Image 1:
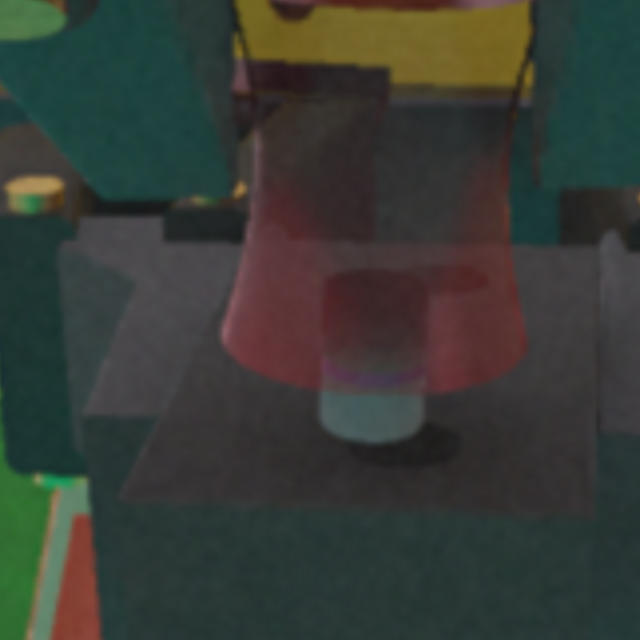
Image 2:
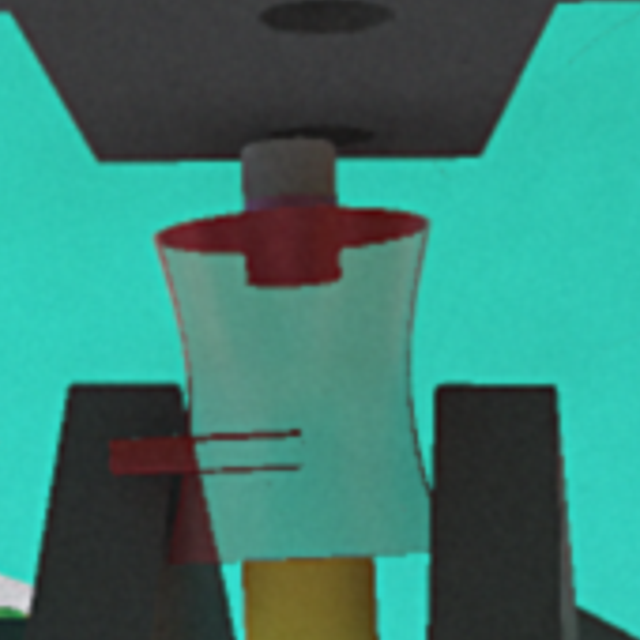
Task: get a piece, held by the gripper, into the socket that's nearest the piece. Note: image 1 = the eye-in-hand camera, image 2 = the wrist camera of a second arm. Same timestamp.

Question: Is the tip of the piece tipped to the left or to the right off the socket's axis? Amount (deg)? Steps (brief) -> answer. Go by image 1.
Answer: Tip at x=371, y=421
20 mm back along its center line: x=384, y=72
If it were straight, that would be at x=367, y=73
The difference has a component of 17.8 px to the right
At about 19.15 px/mm, that's 17.8 / 19.15 = 0.9 mm
Its tail end leans asin(0.9 / 20) = 3° that way, so its tip points to the left
So: 3 deg left
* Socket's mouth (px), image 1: x=405, y=444
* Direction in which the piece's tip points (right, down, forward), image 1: [-0.02, 0.89, 0.46]
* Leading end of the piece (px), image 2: x=287, y=148
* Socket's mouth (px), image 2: x=320, y=136
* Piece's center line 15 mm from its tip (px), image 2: x=299, y=392
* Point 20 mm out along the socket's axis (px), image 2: x=322, y=461
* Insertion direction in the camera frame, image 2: [0.00, -1.00, 0.06]
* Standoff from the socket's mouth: 0.9 mm
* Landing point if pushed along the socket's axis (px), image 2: x=287, y=134
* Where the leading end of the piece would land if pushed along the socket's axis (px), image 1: x=371, y=435
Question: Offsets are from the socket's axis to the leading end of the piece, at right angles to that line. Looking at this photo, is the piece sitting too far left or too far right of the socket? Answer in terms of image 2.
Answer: It's sitting too far left.
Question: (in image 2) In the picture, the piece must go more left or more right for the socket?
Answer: More right
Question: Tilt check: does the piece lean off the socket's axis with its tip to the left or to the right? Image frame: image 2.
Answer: Left
